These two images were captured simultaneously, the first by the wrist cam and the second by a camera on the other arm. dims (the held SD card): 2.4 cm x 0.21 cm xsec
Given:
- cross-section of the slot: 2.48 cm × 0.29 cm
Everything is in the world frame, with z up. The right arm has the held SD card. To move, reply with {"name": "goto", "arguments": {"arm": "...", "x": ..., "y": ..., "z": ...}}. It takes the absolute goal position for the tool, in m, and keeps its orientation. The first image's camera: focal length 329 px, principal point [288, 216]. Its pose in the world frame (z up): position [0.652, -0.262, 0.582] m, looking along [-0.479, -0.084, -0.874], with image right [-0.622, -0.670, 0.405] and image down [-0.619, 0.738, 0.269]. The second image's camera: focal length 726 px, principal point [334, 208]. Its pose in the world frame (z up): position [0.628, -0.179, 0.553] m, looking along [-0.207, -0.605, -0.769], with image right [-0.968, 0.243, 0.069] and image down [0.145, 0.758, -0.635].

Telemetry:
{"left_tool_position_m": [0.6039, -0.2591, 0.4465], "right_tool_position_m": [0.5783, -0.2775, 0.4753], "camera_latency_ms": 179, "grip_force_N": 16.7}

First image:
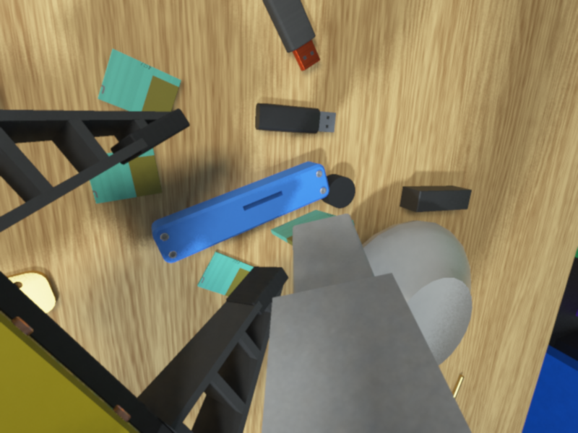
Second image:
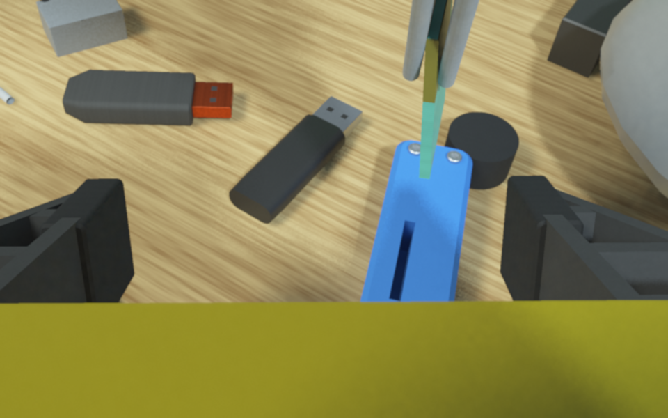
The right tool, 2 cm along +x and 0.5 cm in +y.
{"name": "goto", "arguments": {"arm": "right", "x": 0.5983, "y": -0.2725, "z": 0.4753}}
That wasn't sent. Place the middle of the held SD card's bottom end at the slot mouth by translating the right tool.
{"name": "goto", "arguments": {"arm": "right", "x": 0.5783, "y": -0.2775, "z": 0.4330}}
